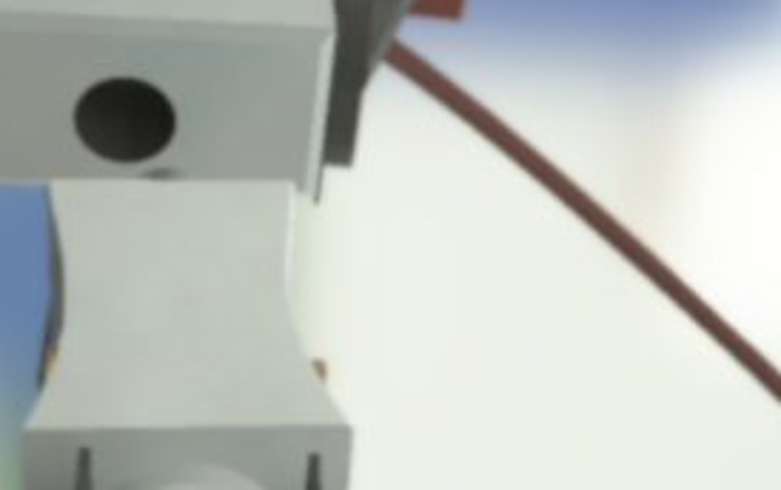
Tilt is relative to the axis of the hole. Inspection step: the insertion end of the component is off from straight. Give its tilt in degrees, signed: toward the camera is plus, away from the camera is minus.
-10°
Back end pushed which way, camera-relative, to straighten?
Away from the camera.
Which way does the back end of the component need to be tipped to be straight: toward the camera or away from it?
The back end needs to be tipped away from the camera.
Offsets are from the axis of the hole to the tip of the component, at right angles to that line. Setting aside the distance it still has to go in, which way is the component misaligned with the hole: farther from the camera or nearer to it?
Farther
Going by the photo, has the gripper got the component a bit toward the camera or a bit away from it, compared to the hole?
A bit away from the camera, 4.8 mm.
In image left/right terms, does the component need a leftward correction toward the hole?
Yes
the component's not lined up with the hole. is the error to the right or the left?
to the right
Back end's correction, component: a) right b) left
b
